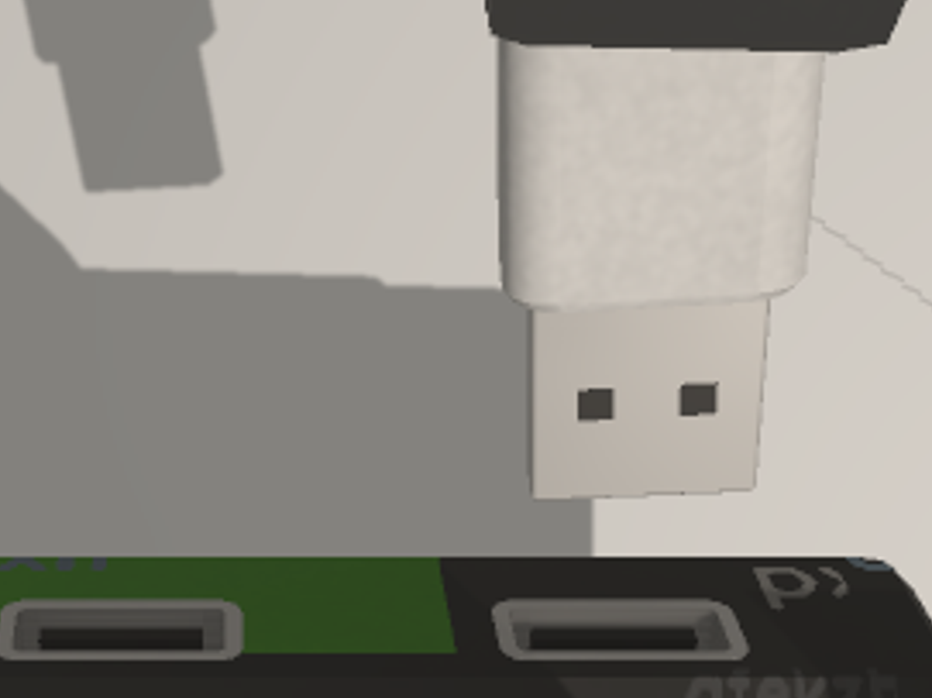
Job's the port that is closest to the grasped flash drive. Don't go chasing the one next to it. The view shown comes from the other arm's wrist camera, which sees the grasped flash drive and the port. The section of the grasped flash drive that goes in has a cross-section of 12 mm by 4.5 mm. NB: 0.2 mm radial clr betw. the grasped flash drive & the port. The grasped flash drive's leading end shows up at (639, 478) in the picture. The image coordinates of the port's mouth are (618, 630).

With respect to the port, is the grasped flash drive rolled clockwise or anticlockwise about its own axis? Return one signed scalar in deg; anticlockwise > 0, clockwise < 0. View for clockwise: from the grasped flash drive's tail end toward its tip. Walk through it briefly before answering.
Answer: Across its tip, its midline runs from (529, 484) to (750, 473)
Matched to the port, that would run from (529, 488) to (749, 469)
So it's rolled about 5° clockwise
Answer: -5

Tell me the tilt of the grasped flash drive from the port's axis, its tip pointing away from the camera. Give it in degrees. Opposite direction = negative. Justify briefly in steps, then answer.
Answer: If it were straight, the grasped flash drive would be seen about 64° from end-on
It's seen about 62° from end-on
Its tail end leans 64 - 62 = 2° nearer to the camera, so its tip points further from the camera
Answer: 2

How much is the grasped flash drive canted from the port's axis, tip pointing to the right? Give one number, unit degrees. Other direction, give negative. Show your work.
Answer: Tip at (639, 478)
20 mm back along its center line: (652, 113)
If it were straight, that would be at (691, 109)
The difference has a component of 37.2 px to the left
At about 20.79 px/mm, that's 37.2 / 20.79 = 1.8 mm
Its tail end leans asin(1.8 / 20) = 5° that way, so its tip points to the right
Answer: 5

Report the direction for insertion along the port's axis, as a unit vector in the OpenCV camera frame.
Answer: [0.00, 0.81, 0.58]

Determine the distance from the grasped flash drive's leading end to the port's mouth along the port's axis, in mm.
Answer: 9.7 mm

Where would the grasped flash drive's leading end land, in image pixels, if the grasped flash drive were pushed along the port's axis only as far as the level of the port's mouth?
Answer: (617, 630)
